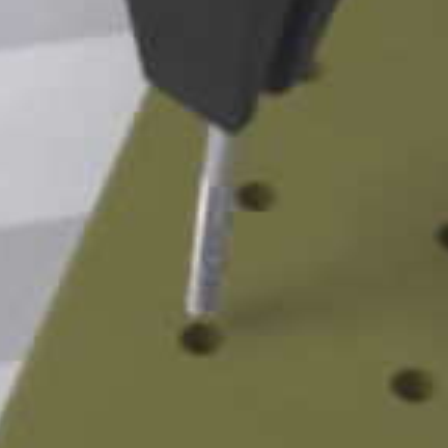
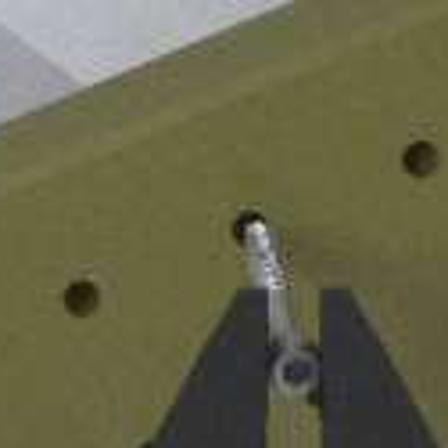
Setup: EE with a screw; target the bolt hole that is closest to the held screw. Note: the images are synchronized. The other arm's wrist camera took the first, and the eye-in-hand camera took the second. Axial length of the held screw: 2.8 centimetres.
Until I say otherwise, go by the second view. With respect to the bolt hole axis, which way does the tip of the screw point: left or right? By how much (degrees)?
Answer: 8.2° left

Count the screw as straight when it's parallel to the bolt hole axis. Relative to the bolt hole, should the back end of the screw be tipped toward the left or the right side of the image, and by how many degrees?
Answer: Toward the left side, 8.2 degrees

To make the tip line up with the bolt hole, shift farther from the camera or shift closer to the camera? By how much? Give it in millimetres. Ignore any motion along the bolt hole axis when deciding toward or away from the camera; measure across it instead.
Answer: 0.8 mm farther

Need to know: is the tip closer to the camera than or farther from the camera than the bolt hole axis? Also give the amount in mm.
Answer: 0.8 mm closer

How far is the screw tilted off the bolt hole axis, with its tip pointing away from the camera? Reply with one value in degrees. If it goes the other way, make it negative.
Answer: +0.9

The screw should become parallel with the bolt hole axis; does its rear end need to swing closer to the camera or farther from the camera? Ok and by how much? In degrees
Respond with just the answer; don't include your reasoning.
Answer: 0.9° farther
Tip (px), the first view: (202, 306)
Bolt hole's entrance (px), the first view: (201, 338)
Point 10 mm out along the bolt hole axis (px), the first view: (204, 262)
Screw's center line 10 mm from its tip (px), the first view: (214, 220)
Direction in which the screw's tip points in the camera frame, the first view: [-0.05, 0.75, 0.66]
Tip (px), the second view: (258, 235)
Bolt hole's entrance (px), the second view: (250, 229)
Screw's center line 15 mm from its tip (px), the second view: (276, 302)
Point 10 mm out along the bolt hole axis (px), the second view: (247, 272)
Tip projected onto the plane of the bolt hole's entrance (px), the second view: (259, 222)
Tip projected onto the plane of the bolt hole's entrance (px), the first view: (201, 329)
